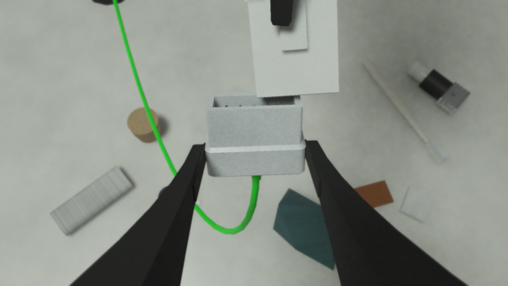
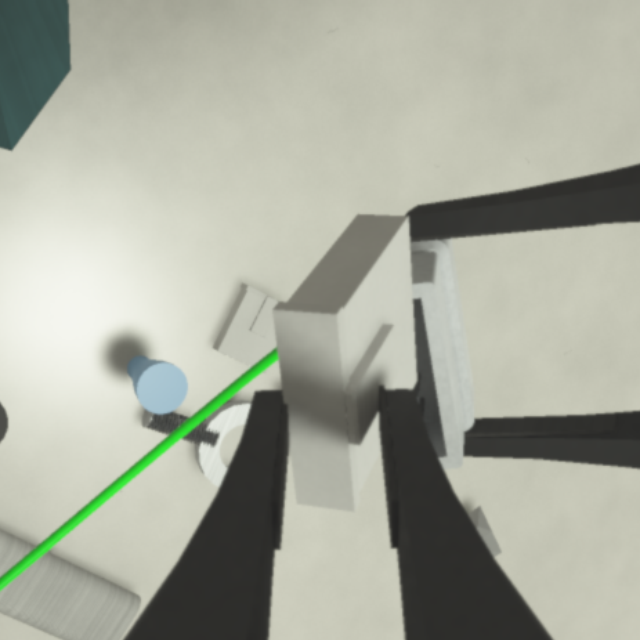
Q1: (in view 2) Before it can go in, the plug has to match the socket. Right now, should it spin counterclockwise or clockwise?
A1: counterclockwise
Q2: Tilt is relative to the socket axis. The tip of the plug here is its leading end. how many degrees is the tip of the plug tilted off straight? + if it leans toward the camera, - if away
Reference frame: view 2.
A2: +7.6°
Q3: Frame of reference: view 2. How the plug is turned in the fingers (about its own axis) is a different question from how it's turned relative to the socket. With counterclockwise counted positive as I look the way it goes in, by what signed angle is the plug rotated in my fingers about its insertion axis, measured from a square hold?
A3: 4.5°
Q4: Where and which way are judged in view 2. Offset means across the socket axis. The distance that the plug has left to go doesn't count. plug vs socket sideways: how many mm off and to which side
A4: 5 mm, left
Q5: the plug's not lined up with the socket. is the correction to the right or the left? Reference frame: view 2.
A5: to the right
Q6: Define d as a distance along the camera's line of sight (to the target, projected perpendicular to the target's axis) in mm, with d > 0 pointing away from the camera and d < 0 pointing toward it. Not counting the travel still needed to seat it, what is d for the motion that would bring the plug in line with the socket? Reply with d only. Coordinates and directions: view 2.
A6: 12
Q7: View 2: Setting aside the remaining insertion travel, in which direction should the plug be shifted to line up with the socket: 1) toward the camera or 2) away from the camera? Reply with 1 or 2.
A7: 2
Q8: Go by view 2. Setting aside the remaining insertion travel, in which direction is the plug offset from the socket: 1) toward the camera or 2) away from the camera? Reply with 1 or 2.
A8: 1
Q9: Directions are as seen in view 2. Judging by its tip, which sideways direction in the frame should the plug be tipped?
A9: Left
